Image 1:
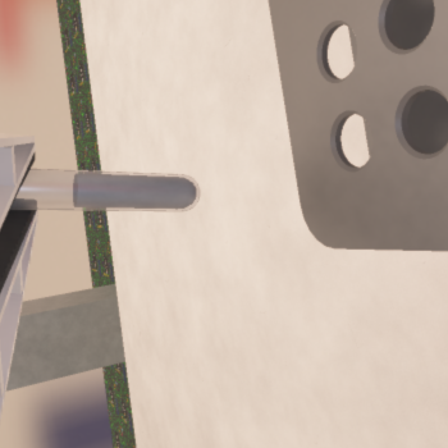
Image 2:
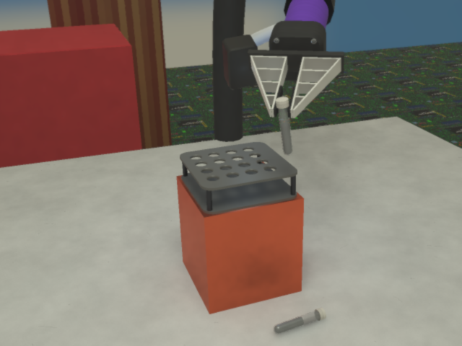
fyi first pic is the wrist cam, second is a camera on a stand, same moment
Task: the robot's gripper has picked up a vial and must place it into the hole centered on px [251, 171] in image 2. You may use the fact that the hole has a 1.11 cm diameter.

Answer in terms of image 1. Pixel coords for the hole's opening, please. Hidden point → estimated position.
(335, 52)

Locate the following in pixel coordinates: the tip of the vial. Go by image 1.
(198, 193)

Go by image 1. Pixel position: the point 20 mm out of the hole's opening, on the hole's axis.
(251, 54)

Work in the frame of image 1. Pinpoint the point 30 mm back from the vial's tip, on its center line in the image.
(70, 190)

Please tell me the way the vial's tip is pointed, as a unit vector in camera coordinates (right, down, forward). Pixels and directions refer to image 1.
[0.95, 0.03, 0.32]

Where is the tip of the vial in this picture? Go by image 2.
(288, 154)

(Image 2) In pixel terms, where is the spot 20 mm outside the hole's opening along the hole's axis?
(251, 151)

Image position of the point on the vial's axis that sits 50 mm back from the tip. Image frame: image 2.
(282, 101)

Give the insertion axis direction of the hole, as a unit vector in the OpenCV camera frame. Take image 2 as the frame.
[0.02, 0.92, 0.39]

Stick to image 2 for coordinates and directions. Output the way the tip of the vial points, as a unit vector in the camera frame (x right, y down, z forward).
[0.15, 0.87, 0.47]

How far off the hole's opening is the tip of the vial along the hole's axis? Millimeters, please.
23 mm

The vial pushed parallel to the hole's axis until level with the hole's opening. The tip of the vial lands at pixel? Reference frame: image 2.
(288, 178)

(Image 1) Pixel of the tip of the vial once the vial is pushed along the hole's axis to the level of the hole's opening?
(280, 182)

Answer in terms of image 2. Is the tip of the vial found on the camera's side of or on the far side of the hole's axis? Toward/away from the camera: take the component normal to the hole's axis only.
camera's side

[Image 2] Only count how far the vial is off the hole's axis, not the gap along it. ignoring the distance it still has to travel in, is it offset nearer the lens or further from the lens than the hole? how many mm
nearer the lens, 16 mm

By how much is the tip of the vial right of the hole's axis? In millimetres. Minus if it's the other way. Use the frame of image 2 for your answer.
33

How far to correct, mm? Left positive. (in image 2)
33 mm

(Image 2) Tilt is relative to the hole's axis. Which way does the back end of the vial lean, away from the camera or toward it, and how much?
Toward the camera, 6 degrees.

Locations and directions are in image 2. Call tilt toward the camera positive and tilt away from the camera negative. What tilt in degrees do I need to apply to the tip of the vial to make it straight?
+6°

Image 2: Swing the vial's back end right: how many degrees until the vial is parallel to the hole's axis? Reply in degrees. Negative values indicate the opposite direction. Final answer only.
7

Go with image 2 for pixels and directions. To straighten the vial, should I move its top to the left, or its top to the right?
Top to the right

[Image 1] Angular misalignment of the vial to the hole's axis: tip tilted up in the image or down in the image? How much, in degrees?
down, 8°
